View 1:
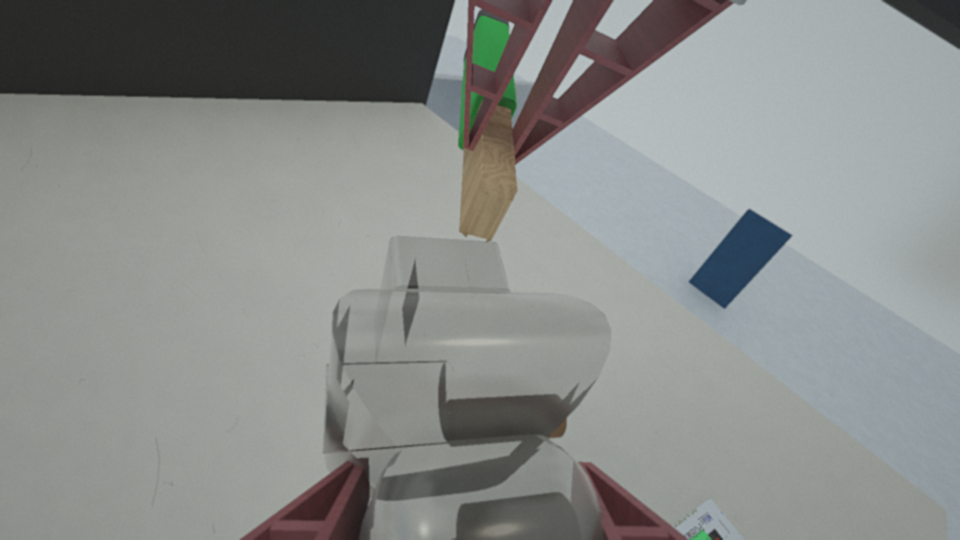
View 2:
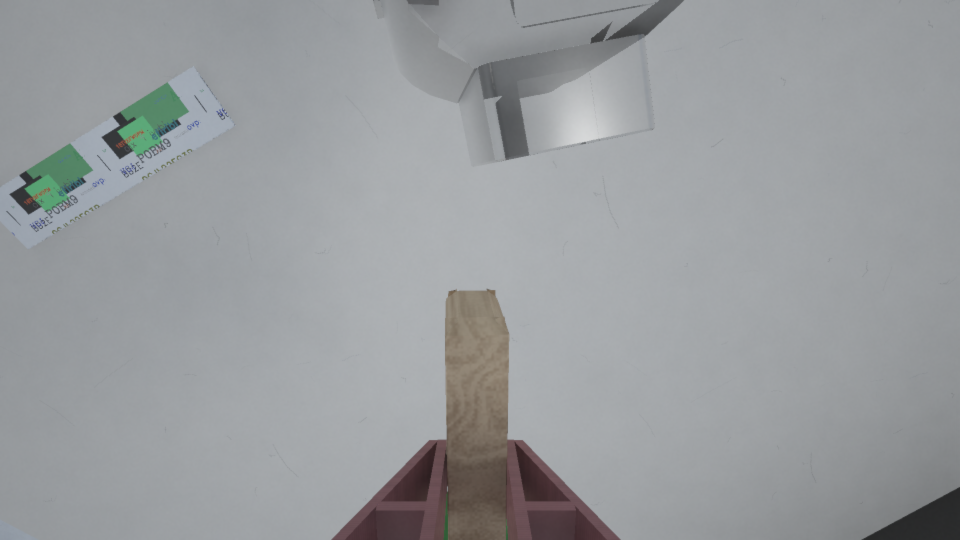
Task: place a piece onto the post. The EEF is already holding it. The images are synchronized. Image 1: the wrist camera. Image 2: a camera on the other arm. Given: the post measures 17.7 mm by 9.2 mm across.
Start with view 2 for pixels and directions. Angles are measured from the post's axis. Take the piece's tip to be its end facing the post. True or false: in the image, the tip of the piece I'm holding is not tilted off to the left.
True
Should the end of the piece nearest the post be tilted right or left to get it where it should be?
left
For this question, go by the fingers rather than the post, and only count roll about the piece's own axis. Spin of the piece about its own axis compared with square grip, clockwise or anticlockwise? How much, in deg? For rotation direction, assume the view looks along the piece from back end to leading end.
Clockwise, 15°
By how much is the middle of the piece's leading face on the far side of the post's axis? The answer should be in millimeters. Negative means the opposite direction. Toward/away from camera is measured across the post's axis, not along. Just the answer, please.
3.9
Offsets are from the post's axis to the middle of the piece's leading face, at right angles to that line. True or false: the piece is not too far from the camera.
False
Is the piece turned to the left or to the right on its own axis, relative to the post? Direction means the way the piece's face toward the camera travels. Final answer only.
Right
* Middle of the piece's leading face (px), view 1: (431, 285)
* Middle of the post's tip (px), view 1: (487, 217)
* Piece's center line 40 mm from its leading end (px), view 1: (459, 493)
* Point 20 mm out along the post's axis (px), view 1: (487, 278)
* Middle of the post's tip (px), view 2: (474, 302)
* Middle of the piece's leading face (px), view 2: (547, 151)
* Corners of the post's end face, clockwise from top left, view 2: (448, 288), (494, 287), (505, 320), (448, 321)
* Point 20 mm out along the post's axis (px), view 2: (473, 174)
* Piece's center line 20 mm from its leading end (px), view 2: (524, 13)
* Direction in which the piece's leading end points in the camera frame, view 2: [0.20, 0.96, 0.20]
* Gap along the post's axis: 23.4 mm
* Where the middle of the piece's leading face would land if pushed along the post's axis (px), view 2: (542, 296)
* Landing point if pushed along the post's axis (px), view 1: (439, 212)
